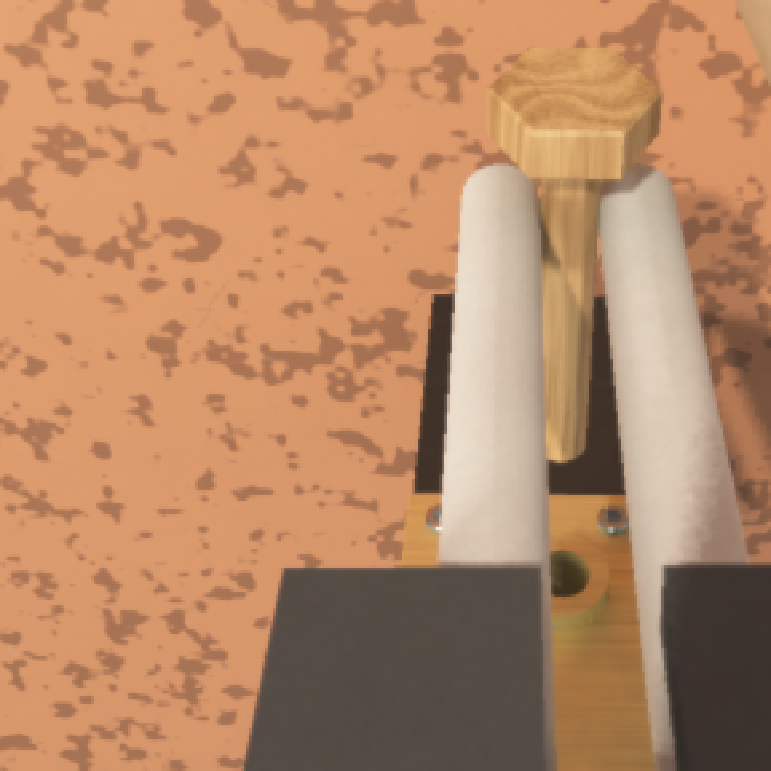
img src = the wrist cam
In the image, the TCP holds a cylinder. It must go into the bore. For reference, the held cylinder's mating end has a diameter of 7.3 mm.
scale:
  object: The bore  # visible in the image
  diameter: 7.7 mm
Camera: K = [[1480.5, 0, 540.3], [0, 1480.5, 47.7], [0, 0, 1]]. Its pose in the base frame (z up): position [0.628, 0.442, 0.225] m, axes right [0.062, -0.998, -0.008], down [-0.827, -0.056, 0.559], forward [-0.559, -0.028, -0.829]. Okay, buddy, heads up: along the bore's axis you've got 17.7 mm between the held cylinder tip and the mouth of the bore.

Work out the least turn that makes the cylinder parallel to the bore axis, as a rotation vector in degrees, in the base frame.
[0, -1, 1]
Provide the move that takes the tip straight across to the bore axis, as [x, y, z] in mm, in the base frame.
[0.0, -0.5, 7.6]
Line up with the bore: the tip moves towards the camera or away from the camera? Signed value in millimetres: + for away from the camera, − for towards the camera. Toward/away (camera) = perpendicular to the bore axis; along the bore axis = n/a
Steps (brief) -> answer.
Tip at (559, 445), bore at (562, 573)
Gap along the axis ≈ 17.7 mm
Pushed straight in, it lands at (558, 528)
Its miss has a component of 44.9 px away from the camera
Scale that way ≈ 5.91 px/mm
Offset = 44.9 / 5.91 = 7.6 mm
Final answer: -7.6
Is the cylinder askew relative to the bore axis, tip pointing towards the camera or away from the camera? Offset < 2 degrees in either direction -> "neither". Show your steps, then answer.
If it were straight, the cylinder would be seen about 41° from end-on
It's seen about 42° from end-on
Its back end leans 42 - 41 = 1° away from the camera, so its tip points towards the camera
Final answer: neither
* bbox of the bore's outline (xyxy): [535, 550, 589, 597]
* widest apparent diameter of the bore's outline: 55 px
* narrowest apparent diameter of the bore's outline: 47 px
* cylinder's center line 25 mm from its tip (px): (565, 310)
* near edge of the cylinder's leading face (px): (559, 460)
